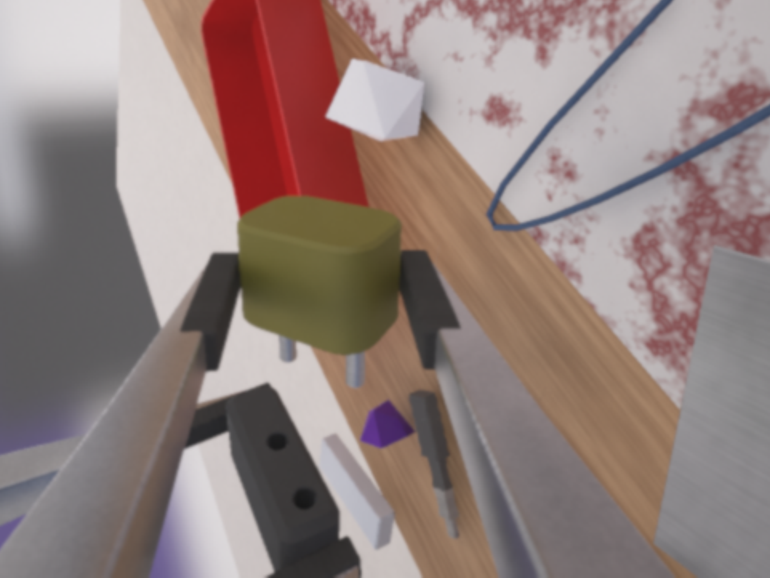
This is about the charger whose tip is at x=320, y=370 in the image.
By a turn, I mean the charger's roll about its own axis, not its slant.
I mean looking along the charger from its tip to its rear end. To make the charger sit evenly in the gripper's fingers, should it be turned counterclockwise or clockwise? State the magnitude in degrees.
Clockwise, 31.5°
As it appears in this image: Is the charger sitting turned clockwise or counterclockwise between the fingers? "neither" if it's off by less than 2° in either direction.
Clockwise
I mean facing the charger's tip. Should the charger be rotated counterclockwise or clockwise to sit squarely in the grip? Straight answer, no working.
Clockwise
